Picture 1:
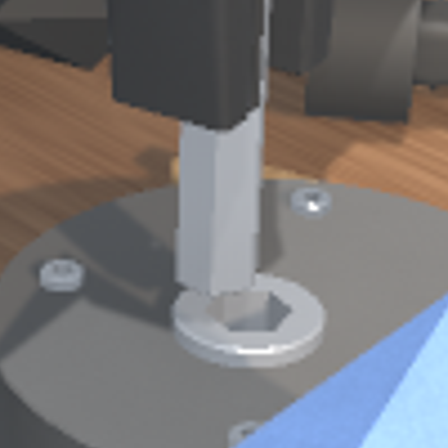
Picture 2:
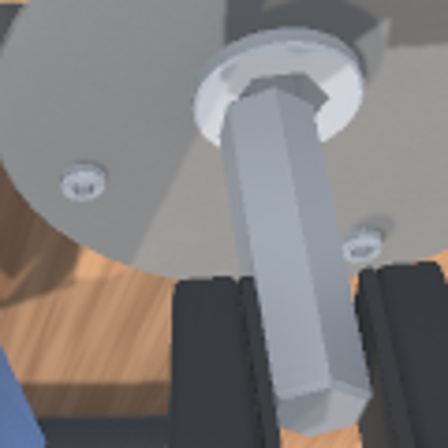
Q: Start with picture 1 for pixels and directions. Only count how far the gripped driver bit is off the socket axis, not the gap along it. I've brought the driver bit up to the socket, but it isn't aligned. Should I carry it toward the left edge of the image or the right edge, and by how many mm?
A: The right edge, 3.9 mm
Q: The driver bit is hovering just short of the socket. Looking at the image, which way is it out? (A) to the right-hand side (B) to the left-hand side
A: B
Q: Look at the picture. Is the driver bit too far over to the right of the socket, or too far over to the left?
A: left
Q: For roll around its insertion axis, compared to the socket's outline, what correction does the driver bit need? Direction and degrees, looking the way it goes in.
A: Clockwise 18.4°
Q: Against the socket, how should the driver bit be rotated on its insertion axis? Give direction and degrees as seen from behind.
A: Clockwise 18.4°
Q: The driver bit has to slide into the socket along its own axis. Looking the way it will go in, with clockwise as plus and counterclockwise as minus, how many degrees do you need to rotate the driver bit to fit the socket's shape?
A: +18.4°
